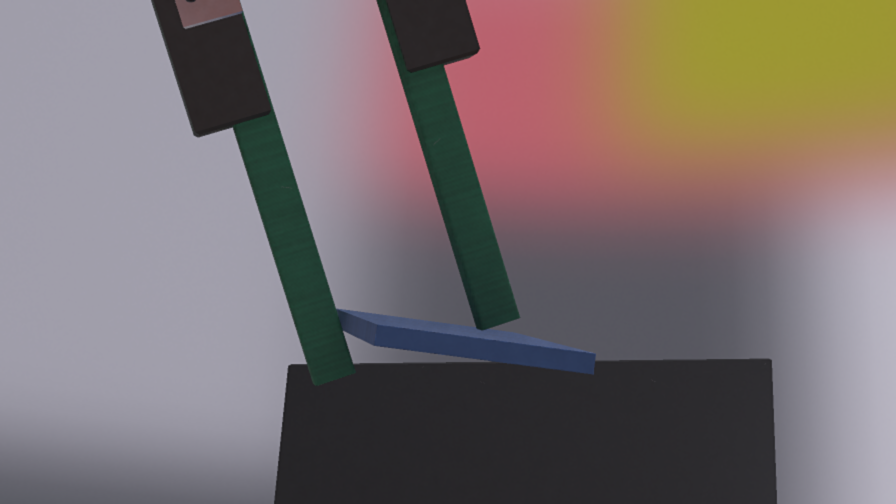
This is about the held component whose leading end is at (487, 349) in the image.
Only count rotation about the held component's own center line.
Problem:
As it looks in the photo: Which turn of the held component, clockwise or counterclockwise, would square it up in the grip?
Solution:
counterclockwise

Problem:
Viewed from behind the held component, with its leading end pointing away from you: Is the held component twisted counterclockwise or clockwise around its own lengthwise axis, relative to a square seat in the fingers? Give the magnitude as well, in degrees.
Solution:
counterclockwise, 26°

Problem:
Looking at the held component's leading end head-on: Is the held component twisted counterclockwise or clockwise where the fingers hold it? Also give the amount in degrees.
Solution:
clockwise, 26°
